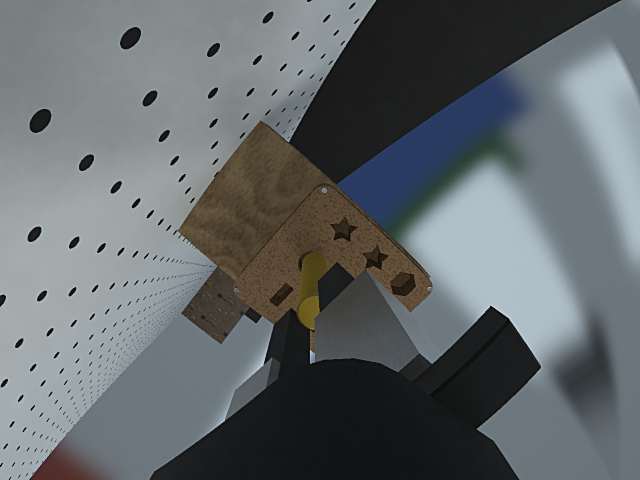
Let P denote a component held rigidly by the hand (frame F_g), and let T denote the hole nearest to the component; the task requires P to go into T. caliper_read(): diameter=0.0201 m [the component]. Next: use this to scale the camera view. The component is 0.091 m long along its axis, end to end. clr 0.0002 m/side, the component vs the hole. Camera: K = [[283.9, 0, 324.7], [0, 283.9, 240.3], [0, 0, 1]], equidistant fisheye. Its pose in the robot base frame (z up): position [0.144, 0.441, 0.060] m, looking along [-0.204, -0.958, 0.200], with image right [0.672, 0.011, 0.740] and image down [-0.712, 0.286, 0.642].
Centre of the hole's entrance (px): (310, 264)
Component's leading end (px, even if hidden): (315, 264)
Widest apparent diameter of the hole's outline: 25 px
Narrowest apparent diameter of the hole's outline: 24 px
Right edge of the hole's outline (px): (323, 265)
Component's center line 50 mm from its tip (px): (315, 284)
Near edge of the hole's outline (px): (311, 252)
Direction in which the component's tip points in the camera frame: [-0.04, -0.18, 0.98]
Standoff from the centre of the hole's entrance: 2.1 mm
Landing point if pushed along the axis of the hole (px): (315, 263)
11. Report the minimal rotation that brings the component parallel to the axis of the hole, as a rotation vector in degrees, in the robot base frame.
[3, 0, 6]
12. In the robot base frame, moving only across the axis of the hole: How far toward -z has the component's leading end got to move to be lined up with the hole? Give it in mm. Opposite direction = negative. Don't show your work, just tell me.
1.8
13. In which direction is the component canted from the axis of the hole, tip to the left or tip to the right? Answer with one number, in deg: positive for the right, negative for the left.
-1
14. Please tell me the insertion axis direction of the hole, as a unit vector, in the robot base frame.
[0.00, -1.00, 0.00]
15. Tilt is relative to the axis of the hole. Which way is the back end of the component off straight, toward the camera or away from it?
Toward the camera, by 6°.
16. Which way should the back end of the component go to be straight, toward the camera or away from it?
Away from the camera, by 6°.
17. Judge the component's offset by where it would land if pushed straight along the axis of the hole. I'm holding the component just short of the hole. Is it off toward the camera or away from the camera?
It's off toward the camera.
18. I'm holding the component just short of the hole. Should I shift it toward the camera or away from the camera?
I should shift it away from the camera.
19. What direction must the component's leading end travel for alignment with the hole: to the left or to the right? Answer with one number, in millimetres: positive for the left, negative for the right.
3.3
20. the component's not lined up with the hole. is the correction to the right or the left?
to the left
